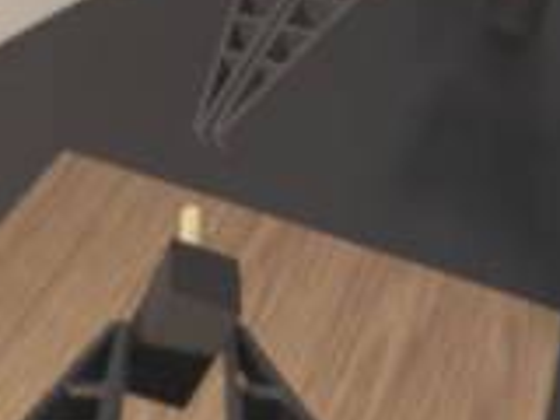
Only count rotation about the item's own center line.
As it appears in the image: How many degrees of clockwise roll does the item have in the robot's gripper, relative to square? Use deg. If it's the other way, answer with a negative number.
23
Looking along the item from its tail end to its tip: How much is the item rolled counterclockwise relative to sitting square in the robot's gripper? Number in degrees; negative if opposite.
-23
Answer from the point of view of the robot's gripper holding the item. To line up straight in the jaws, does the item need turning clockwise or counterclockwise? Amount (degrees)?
counterclockwise, 23°
